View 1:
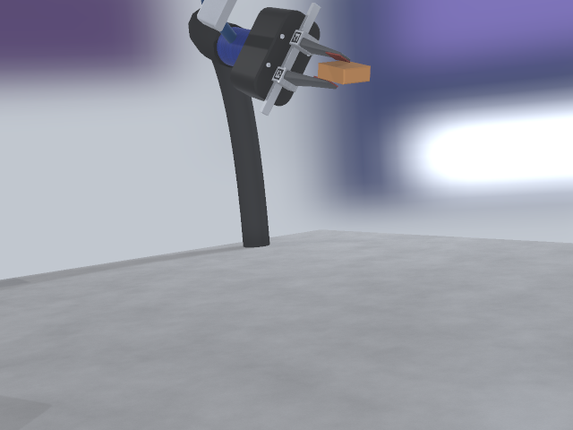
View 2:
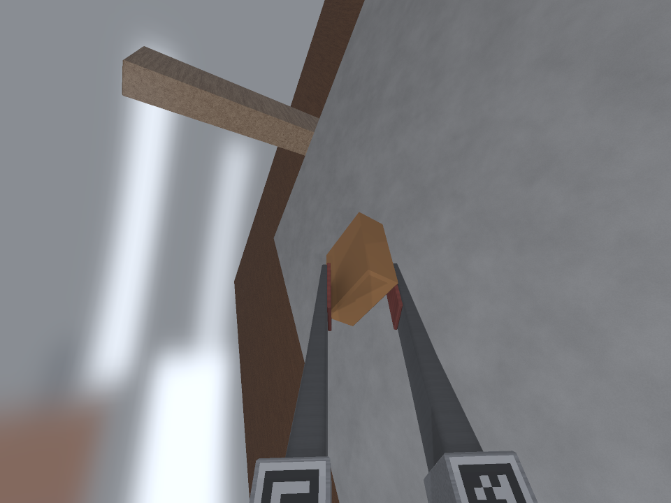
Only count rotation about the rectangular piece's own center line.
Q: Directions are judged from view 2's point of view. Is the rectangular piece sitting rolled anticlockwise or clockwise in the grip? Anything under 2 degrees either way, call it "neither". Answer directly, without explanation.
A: Clockwise
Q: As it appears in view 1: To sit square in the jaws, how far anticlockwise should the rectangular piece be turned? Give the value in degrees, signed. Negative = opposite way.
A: -31.4
